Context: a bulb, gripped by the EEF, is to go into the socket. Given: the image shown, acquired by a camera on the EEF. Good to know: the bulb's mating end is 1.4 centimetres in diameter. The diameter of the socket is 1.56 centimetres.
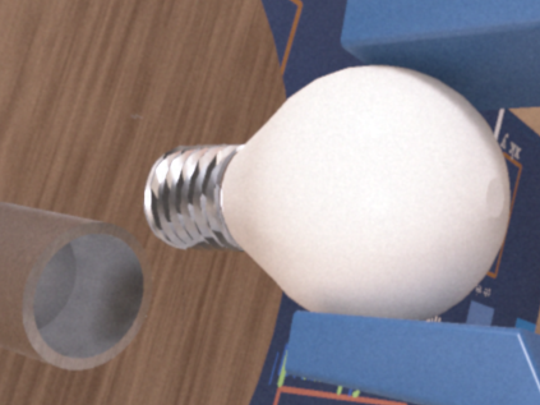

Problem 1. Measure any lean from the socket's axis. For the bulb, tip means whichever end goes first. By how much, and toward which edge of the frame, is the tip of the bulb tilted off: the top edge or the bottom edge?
6.9° toward the bottom edge
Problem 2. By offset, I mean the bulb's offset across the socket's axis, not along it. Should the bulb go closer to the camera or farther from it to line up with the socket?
Closer
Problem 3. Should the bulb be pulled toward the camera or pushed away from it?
pulled
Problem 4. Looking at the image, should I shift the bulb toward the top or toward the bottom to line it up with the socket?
Shift it toward the bottom of the image.
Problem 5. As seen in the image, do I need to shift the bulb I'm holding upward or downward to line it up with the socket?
downward
